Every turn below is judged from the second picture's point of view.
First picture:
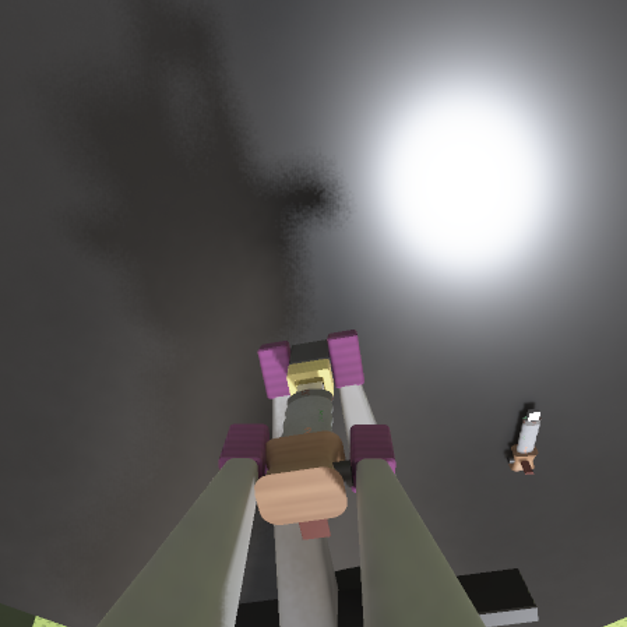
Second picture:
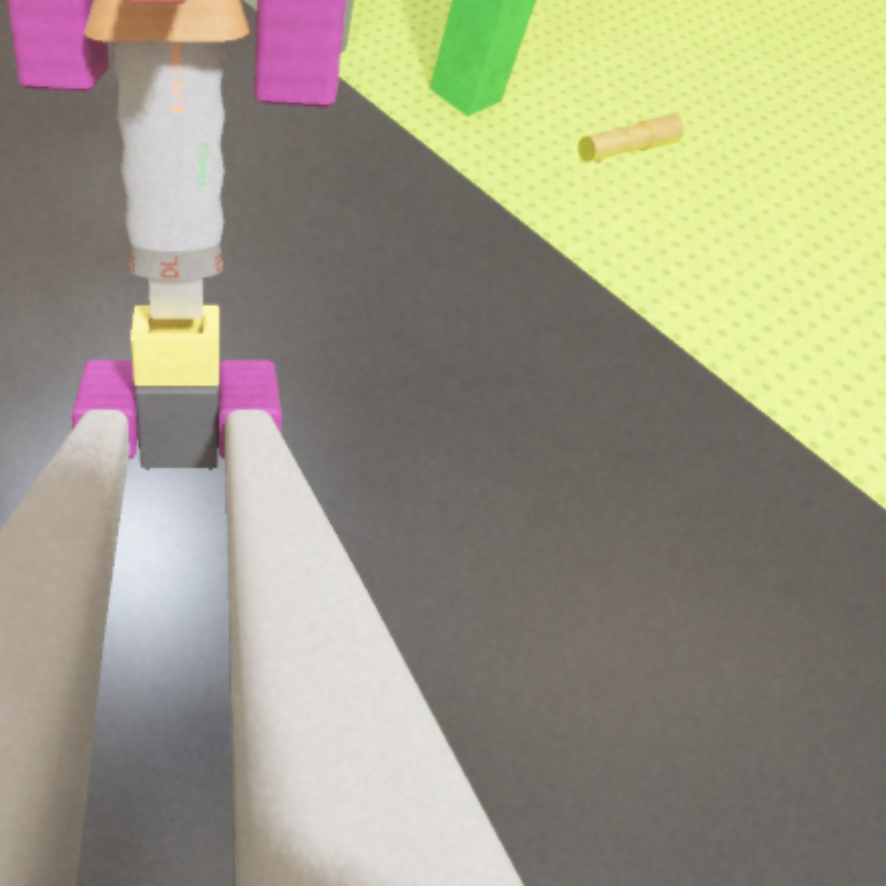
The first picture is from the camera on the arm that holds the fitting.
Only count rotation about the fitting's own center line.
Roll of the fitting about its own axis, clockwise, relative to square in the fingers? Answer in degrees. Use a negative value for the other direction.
-10

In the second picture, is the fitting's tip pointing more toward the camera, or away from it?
Away

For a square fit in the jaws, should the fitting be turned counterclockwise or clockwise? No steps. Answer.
Clockwise
